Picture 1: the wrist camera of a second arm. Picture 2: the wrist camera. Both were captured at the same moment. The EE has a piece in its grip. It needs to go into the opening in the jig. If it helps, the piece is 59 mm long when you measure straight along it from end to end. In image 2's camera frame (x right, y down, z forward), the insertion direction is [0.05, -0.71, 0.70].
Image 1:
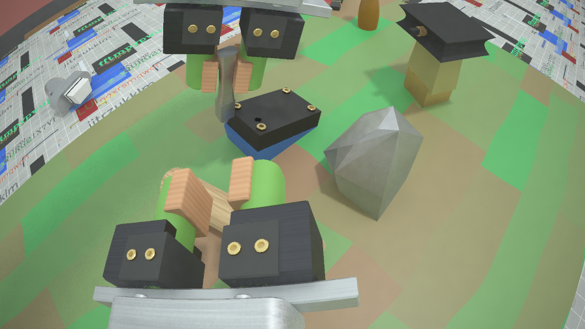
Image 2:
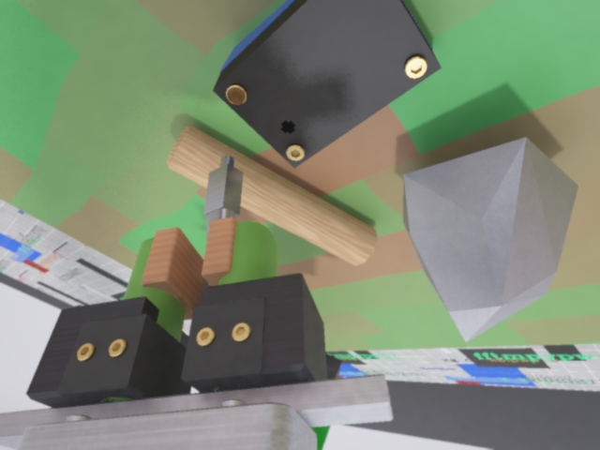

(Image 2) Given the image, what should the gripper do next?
Swing the piece's back end 7° left and 19° toward the camera, pivoting on its tip. Turn it 3° counterclockwise, as seen from its back end. Move the piece 17.6 mm right and 15.8 mm toward the camera. Then guide it straight in.
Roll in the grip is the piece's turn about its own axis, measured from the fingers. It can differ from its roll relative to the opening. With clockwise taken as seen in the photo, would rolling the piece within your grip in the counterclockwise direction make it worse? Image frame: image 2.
Yes
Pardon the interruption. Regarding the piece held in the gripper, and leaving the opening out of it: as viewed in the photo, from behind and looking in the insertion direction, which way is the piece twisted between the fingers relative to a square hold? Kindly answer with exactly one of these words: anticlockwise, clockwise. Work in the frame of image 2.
anticlockwise
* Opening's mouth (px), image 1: (258, 119)
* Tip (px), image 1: (224, 120)
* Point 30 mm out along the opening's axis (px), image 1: (263, 79)
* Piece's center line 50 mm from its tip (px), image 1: (226, 64)
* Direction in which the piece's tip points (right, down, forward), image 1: [-0.20, 0.45, 0.87]
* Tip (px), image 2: (227, 158)
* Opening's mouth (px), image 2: (288, 127)
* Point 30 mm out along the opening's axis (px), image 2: (280, 183)
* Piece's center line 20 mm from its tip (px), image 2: (222, 209)
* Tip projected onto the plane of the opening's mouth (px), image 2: (229, 152)
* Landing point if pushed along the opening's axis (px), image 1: (224, 125)
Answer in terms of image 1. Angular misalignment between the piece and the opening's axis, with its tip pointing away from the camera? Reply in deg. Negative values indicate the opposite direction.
+20
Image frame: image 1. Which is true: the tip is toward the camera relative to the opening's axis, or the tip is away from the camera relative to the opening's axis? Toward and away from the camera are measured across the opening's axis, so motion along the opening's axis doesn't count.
Toward
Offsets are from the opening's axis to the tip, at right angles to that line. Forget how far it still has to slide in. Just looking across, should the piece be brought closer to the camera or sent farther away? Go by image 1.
farther away
